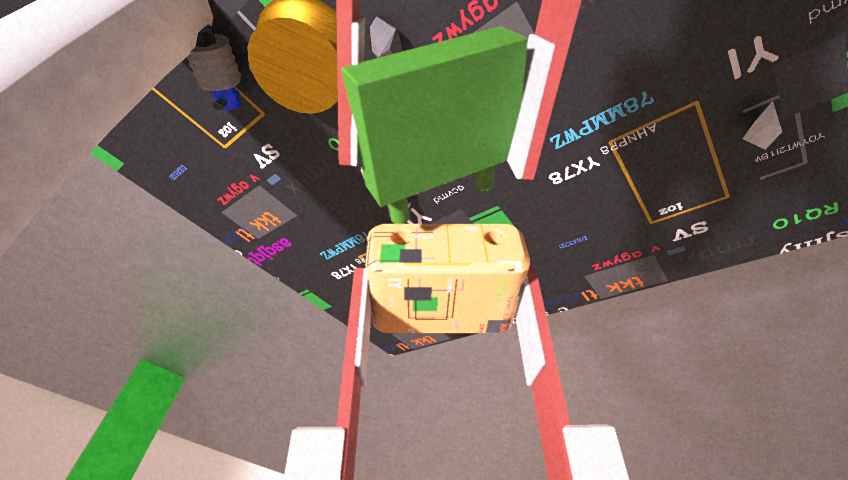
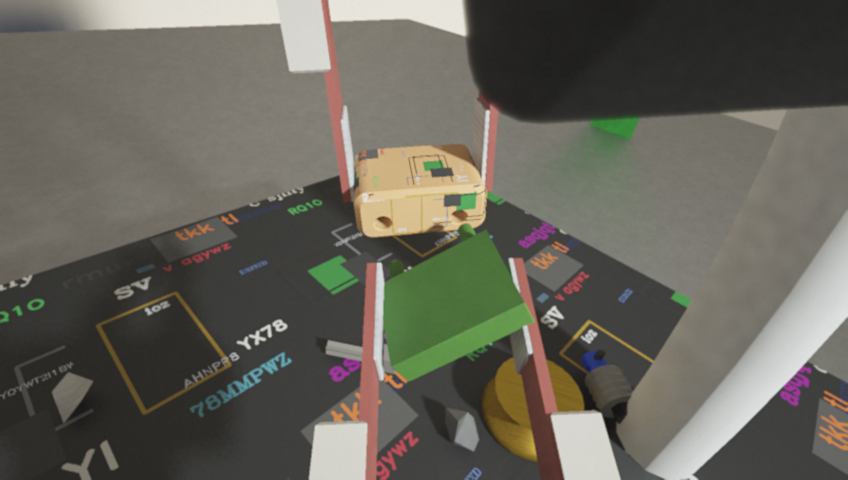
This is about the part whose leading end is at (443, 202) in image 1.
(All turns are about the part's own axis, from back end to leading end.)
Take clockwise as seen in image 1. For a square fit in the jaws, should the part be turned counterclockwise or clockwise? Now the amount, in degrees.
26° clockwise

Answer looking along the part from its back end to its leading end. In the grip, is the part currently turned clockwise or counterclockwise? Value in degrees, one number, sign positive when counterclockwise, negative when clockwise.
26

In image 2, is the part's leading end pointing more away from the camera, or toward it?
away

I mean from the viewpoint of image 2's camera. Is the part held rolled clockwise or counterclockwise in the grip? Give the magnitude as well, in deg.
26° counterclockwise

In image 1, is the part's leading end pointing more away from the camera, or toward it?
away
